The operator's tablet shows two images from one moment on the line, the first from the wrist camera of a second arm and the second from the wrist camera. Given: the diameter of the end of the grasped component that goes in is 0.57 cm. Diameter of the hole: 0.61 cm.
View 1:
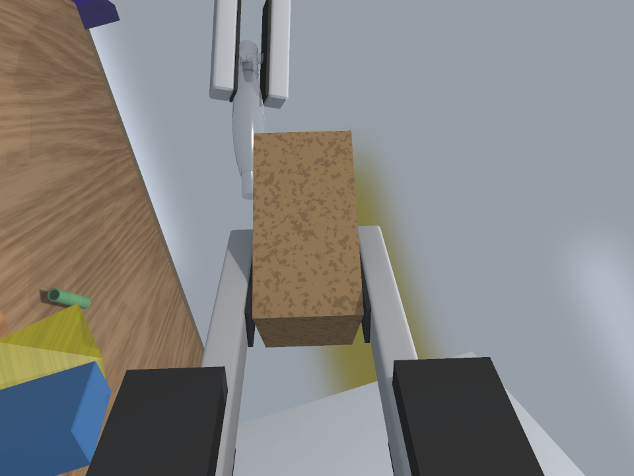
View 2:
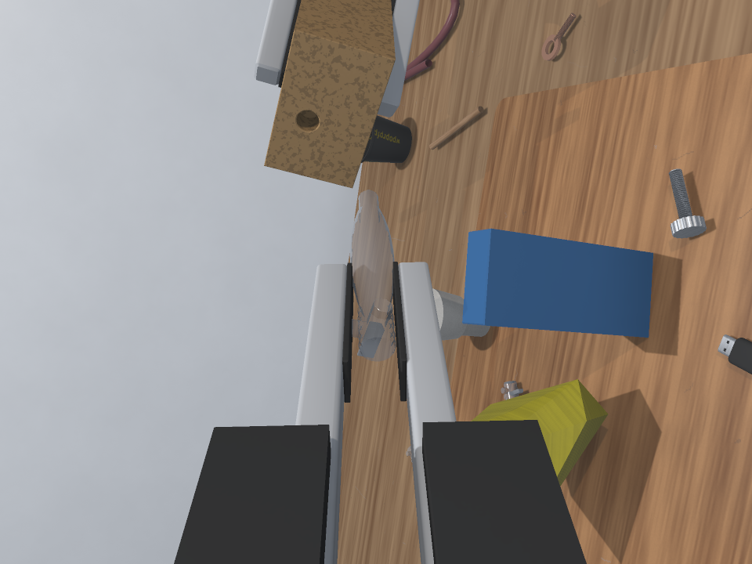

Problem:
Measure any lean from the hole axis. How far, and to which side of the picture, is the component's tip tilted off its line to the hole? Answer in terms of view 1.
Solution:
2° to the right
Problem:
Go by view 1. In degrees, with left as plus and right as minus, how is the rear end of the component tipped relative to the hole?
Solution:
+2°
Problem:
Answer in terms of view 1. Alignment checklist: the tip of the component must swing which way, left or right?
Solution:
left
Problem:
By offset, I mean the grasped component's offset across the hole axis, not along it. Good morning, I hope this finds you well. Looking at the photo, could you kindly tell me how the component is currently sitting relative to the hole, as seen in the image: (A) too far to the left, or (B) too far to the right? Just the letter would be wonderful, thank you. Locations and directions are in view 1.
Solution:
A
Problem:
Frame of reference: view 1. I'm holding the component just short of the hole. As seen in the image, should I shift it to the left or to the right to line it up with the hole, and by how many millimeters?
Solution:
To the right, 21.4 mm
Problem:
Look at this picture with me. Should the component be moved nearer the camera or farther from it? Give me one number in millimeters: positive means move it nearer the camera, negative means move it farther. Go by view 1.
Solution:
+19.0 mm
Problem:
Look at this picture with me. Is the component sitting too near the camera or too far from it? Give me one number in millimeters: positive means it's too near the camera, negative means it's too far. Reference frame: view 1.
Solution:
-19.0 mm
